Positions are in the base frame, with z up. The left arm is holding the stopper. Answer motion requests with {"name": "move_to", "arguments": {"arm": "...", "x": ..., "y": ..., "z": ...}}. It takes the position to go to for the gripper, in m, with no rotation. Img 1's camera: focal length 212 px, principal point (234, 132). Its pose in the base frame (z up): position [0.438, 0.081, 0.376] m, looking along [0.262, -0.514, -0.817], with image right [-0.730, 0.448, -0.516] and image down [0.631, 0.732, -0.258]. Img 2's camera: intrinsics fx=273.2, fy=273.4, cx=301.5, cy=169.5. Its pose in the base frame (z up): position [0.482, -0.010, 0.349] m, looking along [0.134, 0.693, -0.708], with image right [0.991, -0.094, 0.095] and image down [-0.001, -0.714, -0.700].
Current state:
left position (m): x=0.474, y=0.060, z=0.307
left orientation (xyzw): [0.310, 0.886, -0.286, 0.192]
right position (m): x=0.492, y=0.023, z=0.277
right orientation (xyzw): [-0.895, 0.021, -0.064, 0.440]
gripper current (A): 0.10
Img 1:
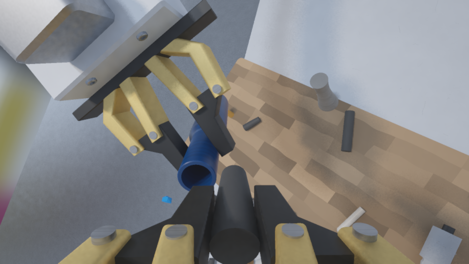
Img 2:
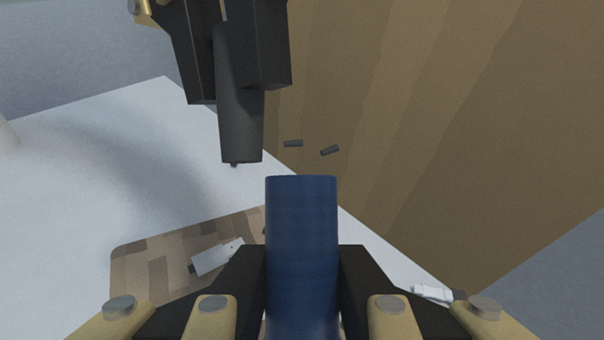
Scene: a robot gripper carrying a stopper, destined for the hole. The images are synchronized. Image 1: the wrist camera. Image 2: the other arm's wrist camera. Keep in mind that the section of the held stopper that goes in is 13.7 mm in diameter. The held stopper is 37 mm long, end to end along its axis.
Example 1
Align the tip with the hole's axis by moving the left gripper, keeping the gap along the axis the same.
{"name": "move_to", "arguments": {"arm": "left", "x": 0.490, "y": 0.054, "z": 0.314}}
